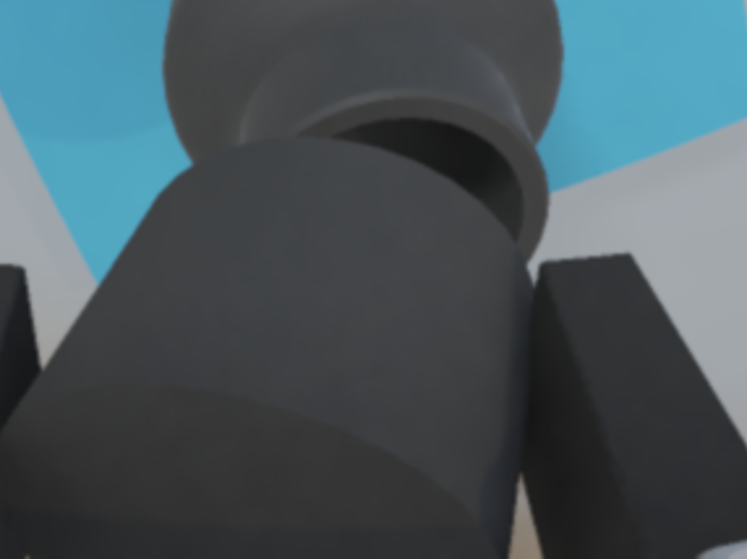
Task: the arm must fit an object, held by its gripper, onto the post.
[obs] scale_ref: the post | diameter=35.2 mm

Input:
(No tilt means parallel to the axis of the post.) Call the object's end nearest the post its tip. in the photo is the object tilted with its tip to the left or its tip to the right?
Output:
right
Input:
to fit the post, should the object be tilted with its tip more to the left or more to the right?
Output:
left
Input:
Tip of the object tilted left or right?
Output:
Right
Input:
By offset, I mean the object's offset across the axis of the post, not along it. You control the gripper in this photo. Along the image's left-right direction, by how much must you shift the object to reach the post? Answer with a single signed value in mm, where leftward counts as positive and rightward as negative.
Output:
-8 mm
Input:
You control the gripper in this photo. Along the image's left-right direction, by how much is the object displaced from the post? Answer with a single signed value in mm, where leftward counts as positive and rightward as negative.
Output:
+8 mm
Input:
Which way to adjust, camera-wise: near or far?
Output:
Far.
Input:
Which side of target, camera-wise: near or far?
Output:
Near.
